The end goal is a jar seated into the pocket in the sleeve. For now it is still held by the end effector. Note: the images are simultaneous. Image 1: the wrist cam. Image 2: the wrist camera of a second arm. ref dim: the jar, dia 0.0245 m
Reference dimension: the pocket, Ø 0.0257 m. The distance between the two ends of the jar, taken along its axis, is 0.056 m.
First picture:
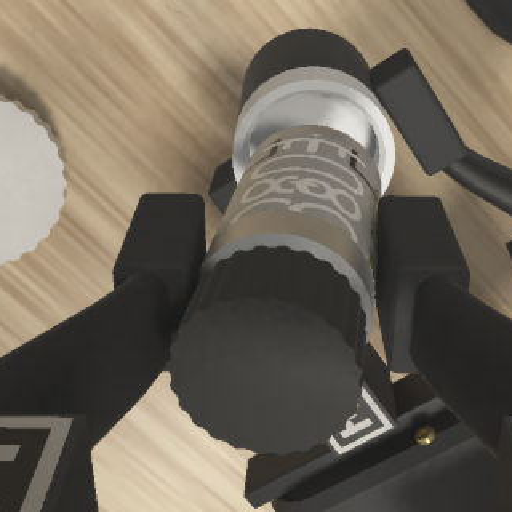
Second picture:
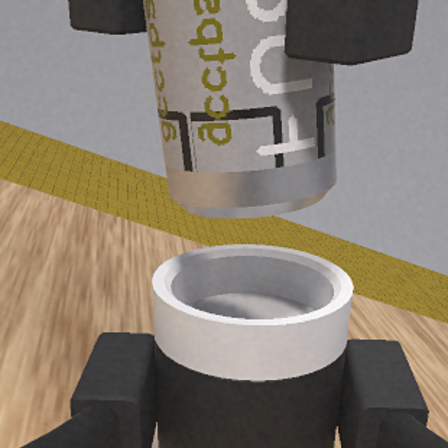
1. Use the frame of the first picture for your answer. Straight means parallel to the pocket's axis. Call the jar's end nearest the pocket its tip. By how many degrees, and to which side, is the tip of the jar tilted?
8° to the right

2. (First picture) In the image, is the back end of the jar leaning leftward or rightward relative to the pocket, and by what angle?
Leftward, 8°

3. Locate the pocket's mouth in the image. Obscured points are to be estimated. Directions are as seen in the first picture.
[313, 159]

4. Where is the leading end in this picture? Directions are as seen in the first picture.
[313, 185]

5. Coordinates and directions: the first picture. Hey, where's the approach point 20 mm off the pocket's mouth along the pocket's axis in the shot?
[317, 202]

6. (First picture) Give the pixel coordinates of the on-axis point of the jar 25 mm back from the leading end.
[296, 253]

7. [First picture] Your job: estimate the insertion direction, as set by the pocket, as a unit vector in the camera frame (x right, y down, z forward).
[-0.02, -0.46, 0.89]

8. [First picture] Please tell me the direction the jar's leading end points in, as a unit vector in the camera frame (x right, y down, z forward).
[0.11, -0.47, 0.88]

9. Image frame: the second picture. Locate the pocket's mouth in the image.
[252, 280]

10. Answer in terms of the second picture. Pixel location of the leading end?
[253, 199]

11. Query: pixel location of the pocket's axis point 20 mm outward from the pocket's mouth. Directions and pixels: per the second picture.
[258, 149]

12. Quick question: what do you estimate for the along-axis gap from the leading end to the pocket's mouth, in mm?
12.7

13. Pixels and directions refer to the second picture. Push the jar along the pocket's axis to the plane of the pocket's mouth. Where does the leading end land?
[250, 279]

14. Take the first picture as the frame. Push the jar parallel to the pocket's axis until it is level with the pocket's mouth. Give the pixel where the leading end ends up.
[311, 159]

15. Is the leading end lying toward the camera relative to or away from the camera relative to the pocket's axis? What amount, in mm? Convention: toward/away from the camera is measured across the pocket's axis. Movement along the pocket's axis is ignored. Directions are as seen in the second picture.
0.2 mm away
